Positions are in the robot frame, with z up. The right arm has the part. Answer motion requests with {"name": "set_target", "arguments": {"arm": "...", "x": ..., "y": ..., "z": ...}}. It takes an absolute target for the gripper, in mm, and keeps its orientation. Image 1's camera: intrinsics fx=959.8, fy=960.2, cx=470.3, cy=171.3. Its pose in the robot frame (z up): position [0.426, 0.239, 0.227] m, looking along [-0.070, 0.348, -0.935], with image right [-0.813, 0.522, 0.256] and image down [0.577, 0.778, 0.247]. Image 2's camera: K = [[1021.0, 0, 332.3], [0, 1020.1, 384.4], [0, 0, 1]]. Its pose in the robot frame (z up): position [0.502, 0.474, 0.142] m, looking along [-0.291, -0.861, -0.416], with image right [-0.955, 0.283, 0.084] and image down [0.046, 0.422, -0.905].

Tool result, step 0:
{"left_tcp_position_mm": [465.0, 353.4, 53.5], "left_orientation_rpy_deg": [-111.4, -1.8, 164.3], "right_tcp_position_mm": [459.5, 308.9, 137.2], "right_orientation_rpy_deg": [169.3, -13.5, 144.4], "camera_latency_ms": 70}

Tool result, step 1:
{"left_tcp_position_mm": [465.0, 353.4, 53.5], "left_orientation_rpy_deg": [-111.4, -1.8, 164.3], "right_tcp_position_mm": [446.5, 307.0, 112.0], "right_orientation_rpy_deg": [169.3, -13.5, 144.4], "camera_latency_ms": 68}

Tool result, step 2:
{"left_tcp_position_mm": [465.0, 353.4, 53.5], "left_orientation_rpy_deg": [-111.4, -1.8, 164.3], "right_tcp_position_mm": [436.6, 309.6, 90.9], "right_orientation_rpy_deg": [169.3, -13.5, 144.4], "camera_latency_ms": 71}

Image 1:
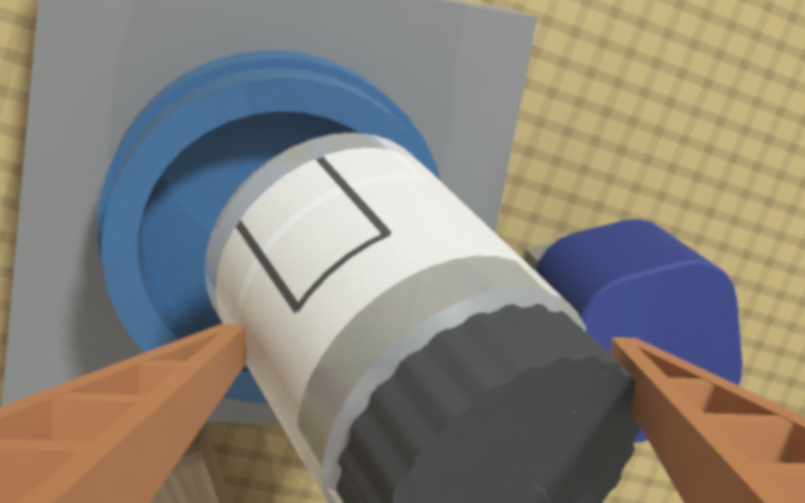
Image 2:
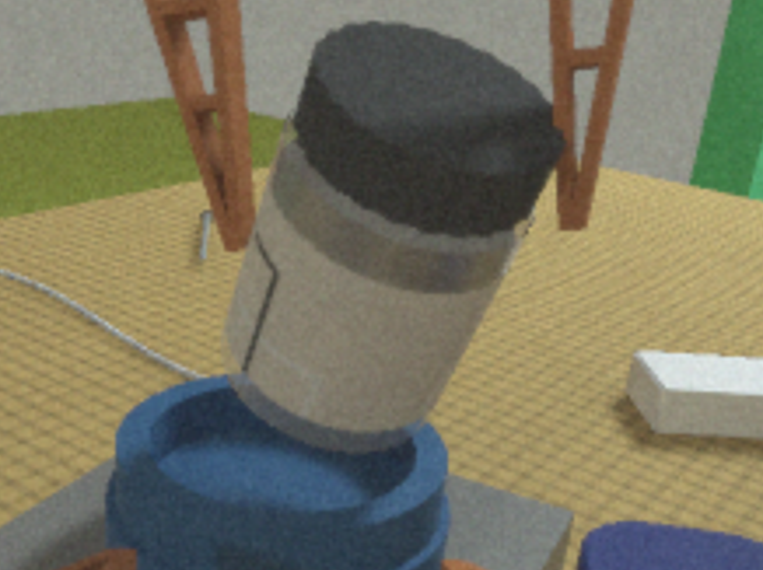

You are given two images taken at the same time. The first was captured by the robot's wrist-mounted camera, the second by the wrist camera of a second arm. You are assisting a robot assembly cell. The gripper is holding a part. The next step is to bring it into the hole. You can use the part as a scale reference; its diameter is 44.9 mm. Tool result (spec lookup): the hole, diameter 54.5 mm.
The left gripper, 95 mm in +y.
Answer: {"name": "set_target", "arguments": {"arm": "left", "x": 465.0, "y": 448.4, "z": 53.5}}

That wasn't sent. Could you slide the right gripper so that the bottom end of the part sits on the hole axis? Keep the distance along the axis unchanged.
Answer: {"name": "set_target", "arguments": {"arm": "right", "x": 445.0, "y": 311.2, "z": 90.9}}

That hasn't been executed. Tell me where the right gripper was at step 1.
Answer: [446.5, 307.0, 112.0]
